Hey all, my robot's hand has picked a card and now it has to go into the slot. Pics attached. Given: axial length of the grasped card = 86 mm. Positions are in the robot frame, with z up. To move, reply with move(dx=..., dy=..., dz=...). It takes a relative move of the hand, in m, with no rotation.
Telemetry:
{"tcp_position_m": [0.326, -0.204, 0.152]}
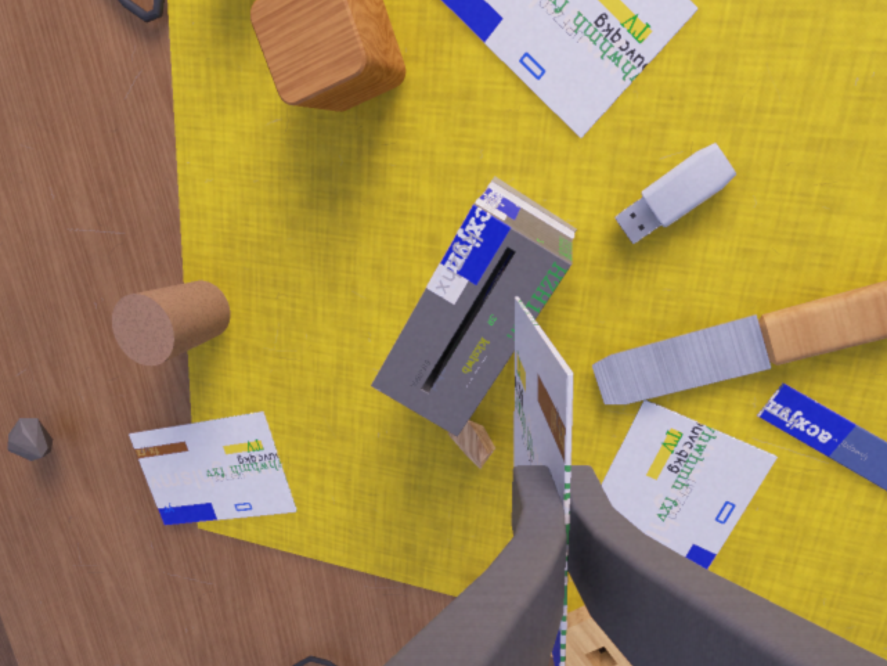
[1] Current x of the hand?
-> 0.326
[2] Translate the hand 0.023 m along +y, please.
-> move(dx=0.000, dy=0.023, dz=0.000)
